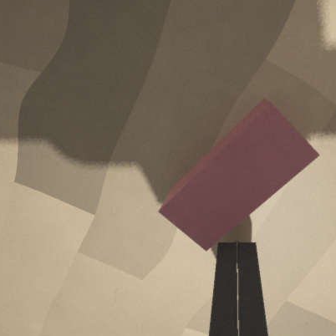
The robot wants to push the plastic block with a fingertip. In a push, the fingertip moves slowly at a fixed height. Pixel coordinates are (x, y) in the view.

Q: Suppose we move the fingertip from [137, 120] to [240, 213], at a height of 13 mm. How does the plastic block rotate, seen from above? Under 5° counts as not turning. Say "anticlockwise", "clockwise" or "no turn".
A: anticlockwise
